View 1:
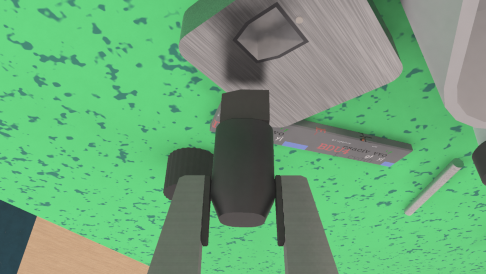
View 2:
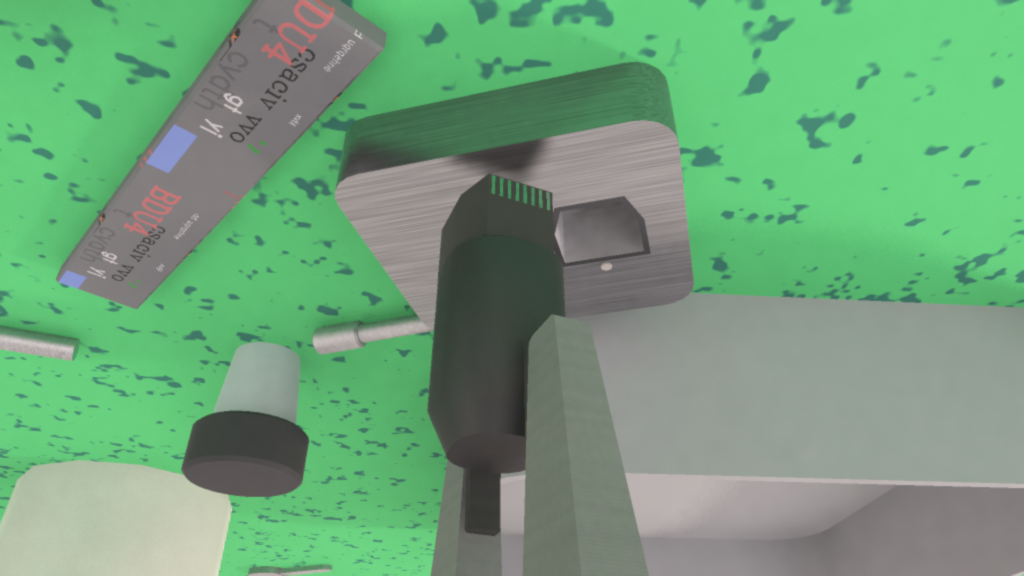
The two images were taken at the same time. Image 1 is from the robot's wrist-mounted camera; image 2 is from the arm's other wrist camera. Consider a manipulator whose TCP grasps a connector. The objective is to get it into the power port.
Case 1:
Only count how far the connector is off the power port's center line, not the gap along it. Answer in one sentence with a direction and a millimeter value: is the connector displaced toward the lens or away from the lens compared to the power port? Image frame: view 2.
It is displaced 15.5 mm toward the lens.

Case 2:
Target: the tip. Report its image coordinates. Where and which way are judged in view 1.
[245, 103]

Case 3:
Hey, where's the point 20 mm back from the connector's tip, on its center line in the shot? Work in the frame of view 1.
[243, 156]

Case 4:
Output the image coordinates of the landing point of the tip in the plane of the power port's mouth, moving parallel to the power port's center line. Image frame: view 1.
[245, 86]

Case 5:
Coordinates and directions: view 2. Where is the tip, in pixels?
[501, 212]

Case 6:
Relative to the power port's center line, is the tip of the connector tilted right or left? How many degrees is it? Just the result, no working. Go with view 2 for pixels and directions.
0°

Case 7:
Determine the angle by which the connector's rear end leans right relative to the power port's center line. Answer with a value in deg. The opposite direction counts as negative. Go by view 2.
0

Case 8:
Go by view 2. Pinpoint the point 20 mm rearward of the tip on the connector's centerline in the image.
[499, 321]

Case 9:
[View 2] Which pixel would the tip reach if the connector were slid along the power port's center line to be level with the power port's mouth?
[502, 177]

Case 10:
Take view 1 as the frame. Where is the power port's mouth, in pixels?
[268, 38]

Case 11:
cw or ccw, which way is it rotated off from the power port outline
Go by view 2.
cw

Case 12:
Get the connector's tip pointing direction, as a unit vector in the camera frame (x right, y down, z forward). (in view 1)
[0.02, -0.84, 0.55]

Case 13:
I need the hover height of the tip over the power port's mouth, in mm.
7.2

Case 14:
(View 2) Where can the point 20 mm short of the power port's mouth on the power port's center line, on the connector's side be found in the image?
[605, 331]

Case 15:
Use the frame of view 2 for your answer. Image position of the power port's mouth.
[597, 232]

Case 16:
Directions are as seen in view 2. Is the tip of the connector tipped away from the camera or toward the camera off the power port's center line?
Away

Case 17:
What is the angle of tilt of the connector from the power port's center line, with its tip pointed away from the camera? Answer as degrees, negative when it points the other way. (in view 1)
-1
